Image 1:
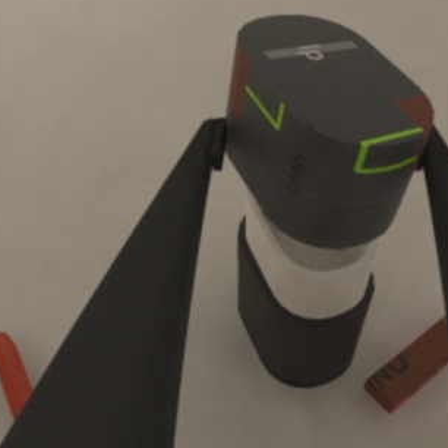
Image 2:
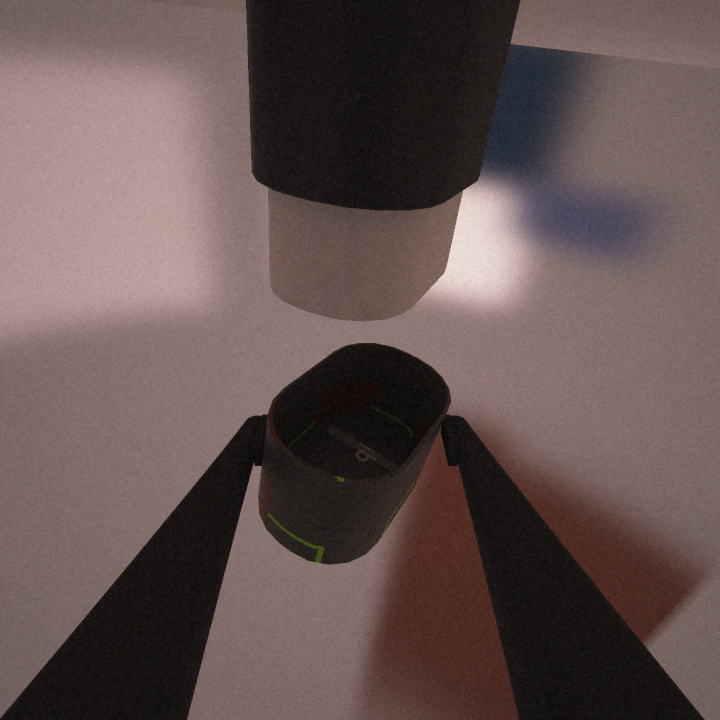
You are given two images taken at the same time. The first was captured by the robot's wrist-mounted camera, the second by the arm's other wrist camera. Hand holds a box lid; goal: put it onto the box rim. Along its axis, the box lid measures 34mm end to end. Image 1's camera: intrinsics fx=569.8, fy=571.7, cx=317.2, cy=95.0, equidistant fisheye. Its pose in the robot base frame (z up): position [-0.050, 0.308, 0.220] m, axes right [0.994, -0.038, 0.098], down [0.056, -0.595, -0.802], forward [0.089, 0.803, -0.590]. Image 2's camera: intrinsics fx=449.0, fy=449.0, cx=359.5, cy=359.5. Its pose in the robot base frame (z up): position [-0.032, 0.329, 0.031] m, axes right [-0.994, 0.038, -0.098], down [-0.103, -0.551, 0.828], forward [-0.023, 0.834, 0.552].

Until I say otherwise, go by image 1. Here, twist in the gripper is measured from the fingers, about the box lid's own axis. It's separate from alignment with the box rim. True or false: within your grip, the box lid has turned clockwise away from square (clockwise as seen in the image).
False
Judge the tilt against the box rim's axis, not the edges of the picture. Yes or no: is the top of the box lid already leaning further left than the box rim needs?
no
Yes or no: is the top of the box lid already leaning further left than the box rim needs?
no
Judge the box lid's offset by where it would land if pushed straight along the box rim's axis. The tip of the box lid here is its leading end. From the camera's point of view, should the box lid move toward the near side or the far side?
Toward the far side.
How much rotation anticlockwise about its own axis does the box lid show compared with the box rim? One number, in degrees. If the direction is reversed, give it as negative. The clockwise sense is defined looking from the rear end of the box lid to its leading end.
5
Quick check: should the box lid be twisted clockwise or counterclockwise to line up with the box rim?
clockwise
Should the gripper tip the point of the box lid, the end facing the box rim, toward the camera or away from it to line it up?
Away from it
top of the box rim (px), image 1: [310, 214]
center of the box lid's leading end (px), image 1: [306, 170]
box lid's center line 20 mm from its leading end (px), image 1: [320, 114]
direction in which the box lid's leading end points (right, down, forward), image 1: [-0.20, 0.81, 0.54]
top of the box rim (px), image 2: [365, 270]
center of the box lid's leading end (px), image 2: [367, 399]
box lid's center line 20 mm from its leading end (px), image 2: [353, 449]
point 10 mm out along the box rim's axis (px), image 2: [361, 305]
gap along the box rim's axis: 32 mm
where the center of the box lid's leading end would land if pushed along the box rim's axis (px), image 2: [382, 292]
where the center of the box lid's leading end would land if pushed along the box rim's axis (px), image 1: [297, 241]
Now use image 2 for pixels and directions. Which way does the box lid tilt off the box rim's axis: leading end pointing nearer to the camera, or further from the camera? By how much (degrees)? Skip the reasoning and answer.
nearer, 2°
